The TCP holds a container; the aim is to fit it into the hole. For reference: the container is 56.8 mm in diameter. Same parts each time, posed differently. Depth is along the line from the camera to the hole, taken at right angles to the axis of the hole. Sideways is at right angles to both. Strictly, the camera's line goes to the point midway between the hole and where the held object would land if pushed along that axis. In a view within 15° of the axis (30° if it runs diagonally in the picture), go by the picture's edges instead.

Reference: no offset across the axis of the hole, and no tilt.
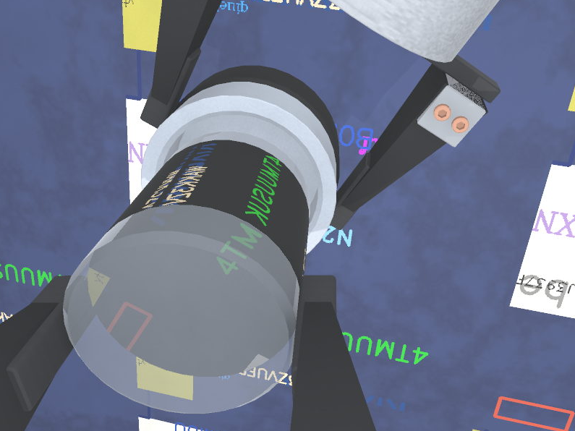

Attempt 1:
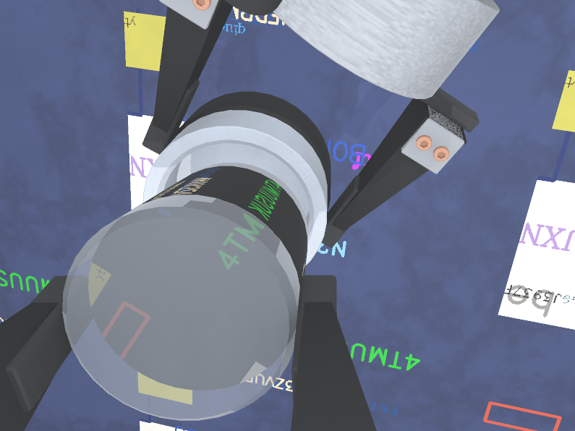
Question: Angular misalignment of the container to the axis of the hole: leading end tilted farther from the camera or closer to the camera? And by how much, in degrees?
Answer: farther, 12 deg

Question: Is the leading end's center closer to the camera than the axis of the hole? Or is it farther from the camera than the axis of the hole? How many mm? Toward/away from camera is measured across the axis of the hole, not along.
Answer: closer, 1.4 mm
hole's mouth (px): [235, 215]
